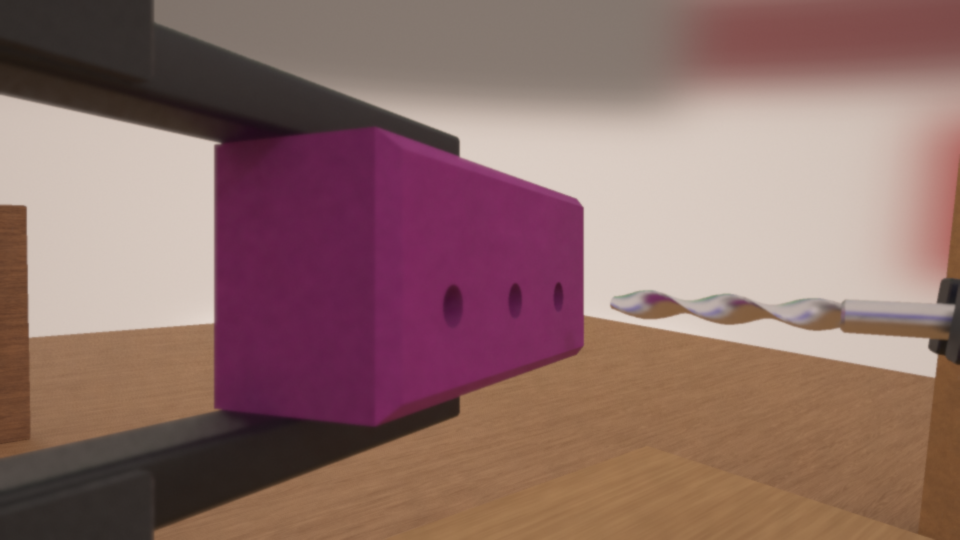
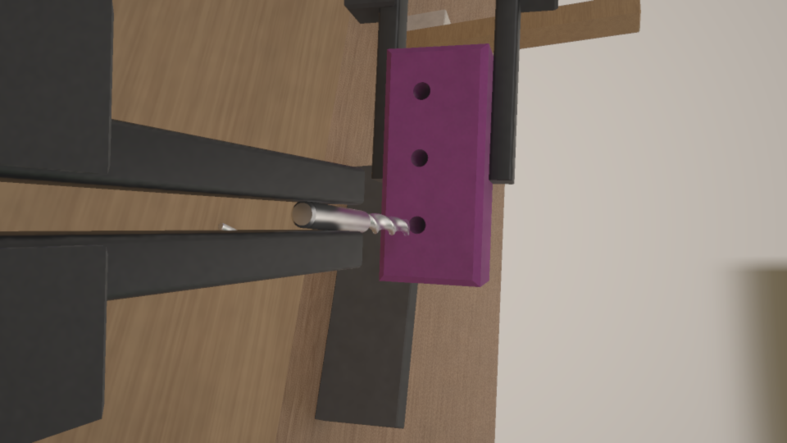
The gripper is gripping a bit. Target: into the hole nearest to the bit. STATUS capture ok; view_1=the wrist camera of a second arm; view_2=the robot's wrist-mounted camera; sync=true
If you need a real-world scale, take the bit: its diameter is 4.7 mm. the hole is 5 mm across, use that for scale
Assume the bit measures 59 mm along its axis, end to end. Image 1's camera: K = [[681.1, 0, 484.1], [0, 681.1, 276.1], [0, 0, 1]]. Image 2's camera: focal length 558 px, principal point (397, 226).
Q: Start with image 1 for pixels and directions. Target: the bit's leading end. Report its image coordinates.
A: (614, 302)

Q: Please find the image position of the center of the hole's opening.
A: (558, 297)

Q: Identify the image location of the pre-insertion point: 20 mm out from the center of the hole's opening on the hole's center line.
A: (683, 299)

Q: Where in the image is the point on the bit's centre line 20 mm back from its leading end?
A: (746, 310)

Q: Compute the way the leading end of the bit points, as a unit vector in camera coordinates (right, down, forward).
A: [-0.89, -0.04, 0.45]

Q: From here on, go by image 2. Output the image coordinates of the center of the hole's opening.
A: (417, 225)

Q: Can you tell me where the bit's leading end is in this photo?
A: (406, 227)

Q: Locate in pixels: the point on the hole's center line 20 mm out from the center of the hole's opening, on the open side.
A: (397, 224)

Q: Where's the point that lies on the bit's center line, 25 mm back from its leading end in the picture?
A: (373, 223)

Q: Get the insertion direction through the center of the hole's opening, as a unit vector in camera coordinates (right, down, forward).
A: [0.27, 0.01, 0.96]

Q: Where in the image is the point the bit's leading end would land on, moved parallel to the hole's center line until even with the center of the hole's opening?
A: (414, 227)

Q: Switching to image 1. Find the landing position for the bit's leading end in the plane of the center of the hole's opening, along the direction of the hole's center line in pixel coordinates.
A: (560, 301)

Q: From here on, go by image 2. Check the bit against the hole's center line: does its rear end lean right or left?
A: Left

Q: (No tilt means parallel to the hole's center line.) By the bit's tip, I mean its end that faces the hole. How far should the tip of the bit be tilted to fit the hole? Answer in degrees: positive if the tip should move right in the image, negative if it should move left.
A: -2°

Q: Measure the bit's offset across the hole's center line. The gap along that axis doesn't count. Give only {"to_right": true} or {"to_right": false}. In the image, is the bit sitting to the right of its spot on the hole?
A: {"to_right": false}

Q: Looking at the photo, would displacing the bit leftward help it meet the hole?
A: No

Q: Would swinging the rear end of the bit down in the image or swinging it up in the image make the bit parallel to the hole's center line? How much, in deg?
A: 2° down

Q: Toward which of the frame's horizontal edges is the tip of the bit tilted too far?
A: Toward the bottom edge

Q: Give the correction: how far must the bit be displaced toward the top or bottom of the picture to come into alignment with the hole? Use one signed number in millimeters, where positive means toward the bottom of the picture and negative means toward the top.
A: -0.8 mm

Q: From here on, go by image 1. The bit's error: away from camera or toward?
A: Away from the camera.

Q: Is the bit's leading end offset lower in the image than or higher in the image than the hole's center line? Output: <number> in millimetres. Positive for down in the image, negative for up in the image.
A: +0.7

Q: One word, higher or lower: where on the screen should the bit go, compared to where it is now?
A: higher
